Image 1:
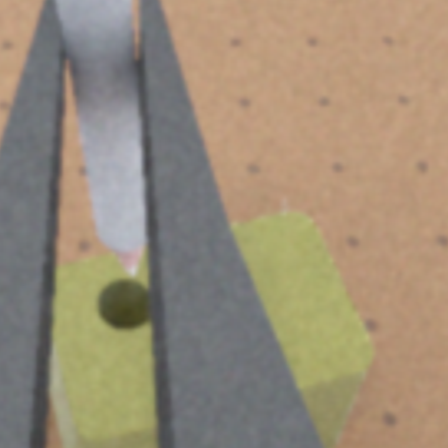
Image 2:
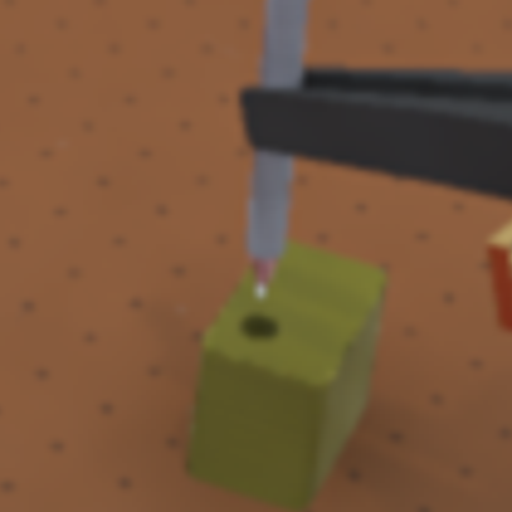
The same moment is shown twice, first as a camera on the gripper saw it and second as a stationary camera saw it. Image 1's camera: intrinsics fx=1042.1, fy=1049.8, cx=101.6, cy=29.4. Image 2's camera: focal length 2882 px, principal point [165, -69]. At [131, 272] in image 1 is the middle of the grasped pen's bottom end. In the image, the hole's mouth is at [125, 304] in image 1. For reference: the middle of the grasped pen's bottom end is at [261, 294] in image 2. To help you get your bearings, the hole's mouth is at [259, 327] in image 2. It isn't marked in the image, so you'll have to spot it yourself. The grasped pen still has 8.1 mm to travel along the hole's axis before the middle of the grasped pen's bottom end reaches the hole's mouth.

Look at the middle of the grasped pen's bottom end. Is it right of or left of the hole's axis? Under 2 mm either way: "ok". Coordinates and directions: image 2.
ok

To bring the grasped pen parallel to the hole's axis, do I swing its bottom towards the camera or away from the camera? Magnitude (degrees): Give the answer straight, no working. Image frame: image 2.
Towards, 5°

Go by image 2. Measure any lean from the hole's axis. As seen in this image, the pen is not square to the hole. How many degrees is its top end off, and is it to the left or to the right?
2 degrees, to the left

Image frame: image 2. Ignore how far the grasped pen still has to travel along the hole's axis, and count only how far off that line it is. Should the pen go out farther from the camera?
No
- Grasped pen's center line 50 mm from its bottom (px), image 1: [103, 71]
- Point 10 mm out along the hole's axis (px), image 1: [126, 273]
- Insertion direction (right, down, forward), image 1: [0.00, 0.68, 0.73]
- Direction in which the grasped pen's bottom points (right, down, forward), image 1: [0.09, 0.68, 0.73]
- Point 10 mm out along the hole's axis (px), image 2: [264, 291]
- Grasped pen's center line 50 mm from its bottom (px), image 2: [276, 119]
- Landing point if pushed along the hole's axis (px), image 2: [257, 323]
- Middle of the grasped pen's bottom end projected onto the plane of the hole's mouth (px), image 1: [130, 297]
